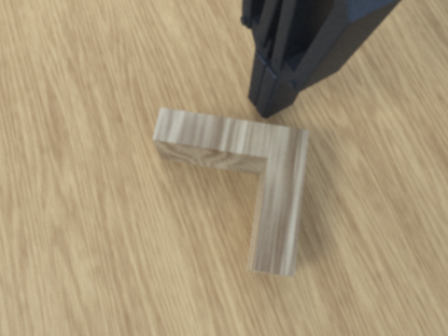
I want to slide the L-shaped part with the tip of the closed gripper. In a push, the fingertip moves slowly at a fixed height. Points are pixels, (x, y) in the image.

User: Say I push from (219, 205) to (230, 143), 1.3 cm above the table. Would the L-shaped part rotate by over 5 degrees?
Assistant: Yes.
